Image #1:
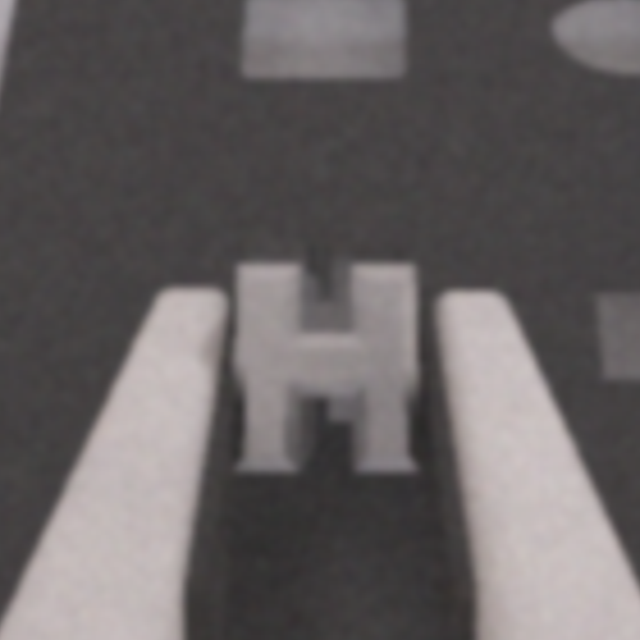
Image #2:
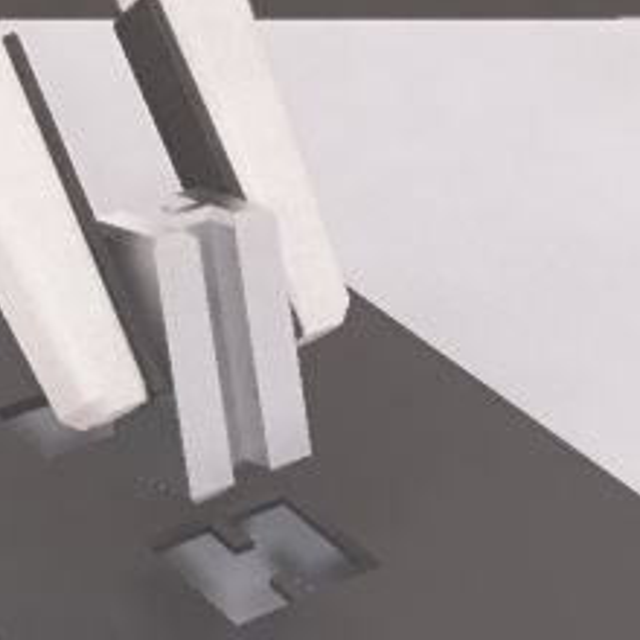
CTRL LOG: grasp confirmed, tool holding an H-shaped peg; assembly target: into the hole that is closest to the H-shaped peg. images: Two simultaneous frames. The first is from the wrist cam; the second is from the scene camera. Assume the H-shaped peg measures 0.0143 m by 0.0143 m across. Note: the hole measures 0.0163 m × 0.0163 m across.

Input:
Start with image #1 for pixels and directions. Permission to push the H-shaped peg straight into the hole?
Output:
Not yet. Swing the H-shaped peg's upper end 14° toward the top of the picture, pivoting on its tip. Shift the H-shaped peg 2 mm left and 5 mm toward the top of the picture. Then push it straight in.
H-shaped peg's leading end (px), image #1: [338, 360]
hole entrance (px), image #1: [318, 329]
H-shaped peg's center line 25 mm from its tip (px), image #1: [327, 364]
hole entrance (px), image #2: [261, 552]
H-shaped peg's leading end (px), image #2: [215, 469]
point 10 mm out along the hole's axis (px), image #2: [261, 469]
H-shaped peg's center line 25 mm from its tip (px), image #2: [181, 236]
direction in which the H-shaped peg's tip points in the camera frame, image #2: [0.13, 0.97, 0.19]
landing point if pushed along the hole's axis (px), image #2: [216, 537]
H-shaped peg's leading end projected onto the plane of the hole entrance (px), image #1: [340, 381]
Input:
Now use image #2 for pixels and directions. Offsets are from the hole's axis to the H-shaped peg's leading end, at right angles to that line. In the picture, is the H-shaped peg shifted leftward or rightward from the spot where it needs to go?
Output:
It's shifted leftward.
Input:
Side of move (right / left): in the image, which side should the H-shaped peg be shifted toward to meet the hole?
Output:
Right
